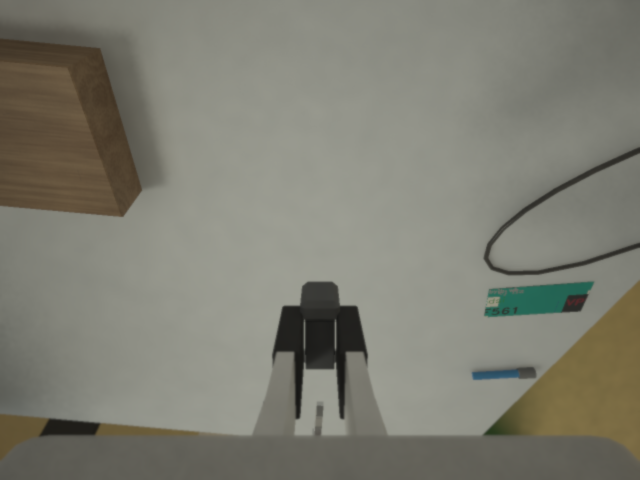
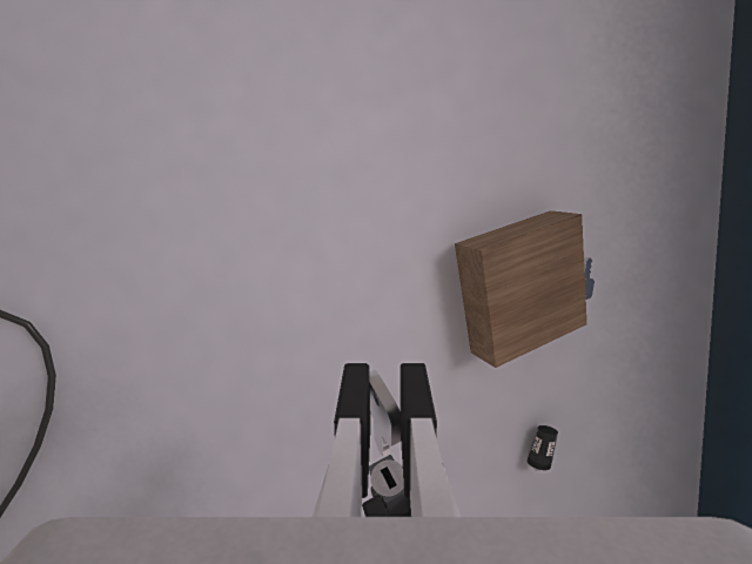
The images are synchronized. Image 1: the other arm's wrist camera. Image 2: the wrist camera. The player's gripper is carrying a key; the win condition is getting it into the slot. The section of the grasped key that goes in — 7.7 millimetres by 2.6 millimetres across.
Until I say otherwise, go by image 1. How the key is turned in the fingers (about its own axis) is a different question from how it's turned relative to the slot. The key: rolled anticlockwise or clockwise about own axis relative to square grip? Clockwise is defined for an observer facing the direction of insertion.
Anticlockwise
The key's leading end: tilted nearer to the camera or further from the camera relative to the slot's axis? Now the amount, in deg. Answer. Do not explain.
2° further
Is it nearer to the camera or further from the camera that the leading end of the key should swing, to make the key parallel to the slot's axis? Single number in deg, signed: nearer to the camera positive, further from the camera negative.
2
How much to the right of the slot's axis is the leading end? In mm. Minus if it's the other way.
0.0
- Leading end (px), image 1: (320, 403)
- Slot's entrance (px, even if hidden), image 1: (319, 356)
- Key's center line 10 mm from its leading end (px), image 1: (318, 424)
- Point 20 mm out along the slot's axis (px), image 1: (319, 399)
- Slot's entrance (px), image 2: (388, 477)
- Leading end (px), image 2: (382, 450)
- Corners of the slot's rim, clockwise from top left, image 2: (380, 470), (387, 466), (397, 485), (389, 489)
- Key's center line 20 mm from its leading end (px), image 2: (382, 421)
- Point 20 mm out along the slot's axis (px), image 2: (383, 453)
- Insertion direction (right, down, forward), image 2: [0.10, 0.73, 0.68]
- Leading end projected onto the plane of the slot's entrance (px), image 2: (388, 477)
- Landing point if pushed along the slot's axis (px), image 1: (320, 355)
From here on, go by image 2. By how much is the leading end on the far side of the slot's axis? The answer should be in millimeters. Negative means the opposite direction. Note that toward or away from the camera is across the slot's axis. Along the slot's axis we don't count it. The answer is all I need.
0.2
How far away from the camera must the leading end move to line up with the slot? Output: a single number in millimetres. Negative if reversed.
-0.2
